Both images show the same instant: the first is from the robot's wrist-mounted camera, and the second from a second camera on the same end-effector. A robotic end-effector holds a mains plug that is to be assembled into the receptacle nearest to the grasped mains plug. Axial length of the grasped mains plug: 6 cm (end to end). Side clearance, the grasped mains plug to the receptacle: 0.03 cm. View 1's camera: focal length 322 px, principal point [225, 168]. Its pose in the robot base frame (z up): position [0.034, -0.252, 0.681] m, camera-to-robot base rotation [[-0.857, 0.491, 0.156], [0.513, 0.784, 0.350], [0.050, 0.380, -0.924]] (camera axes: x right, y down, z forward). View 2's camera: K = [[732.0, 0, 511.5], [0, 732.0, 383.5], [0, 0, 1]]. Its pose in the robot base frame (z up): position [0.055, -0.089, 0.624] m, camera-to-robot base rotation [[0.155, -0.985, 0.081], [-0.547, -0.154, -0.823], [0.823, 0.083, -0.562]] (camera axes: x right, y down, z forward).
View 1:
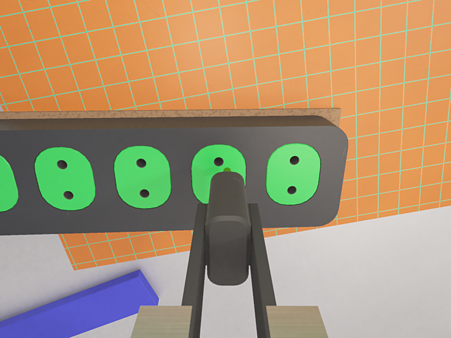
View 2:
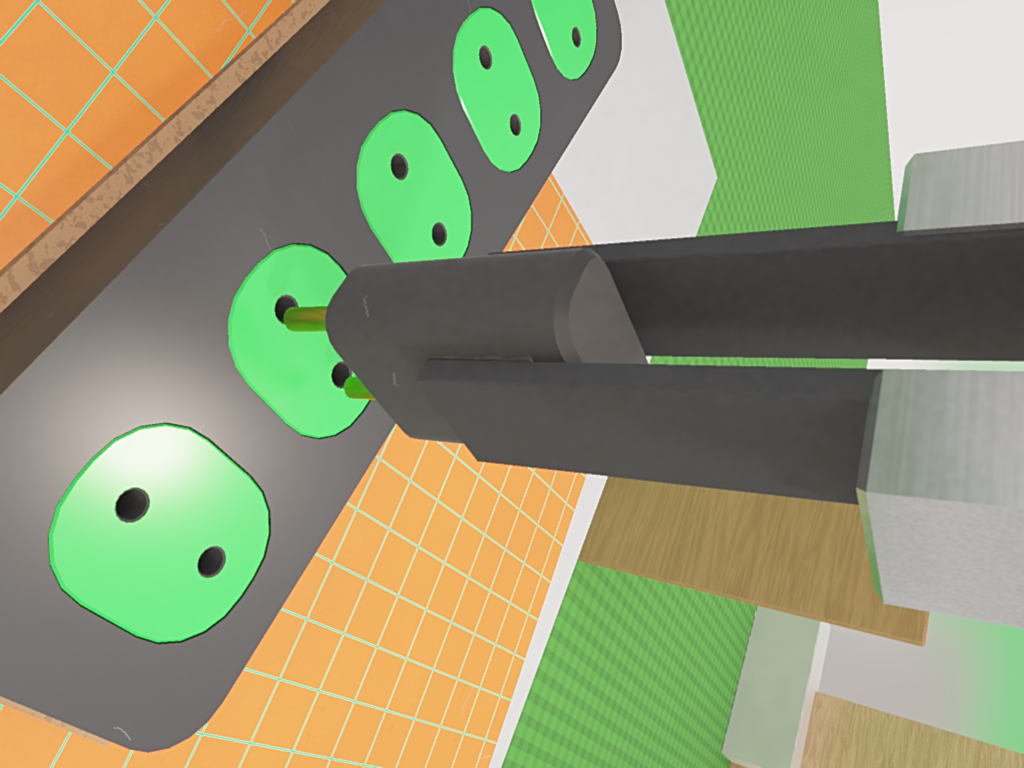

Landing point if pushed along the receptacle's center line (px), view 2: [295, 352]
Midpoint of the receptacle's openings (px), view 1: [218, 177]

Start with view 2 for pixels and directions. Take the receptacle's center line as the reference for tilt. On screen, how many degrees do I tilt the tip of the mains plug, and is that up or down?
3°, up

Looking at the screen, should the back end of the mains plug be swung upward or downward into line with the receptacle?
downward
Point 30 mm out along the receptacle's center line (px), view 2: [431, 352]
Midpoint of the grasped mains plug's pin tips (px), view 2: [322, 355]
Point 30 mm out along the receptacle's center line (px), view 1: [220, 201]
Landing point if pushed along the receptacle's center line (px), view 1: [226, 180]

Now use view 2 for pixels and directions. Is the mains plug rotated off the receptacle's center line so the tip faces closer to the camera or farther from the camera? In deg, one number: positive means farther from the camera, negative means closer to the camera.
-1
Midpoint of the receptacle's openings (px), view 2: [315, 343]
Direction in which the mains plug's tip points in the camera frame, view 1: [0.00, -0.40, 0.92]

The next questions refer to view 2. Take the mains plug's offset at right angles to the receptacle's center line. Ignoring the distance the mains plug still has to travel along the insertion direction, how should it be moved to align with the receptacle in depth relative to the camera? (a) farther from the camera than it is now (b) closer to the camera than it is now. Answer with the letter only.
a

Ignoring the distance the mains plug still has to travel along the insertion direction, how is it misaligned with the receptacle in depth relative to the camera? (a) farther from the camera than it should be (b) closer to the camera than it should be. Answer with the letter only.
b
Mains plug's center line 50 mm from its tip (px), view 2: [555, 359]

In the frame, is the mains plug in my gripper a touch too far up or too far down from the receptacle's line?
down

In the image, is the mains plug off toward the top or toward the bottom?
Bottom
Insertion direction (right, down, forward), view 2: [-0.82, -0.08, 0.56]
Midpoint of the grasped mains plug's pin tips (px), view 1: [227, 186]

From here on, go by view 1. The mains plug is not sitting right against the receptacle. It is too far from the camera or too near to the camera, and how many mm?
Too far from the camera, by 2.7 mm.

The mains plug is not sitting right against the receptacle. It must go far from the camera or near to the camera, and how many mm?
Near to the camera, by 2.7 mm.
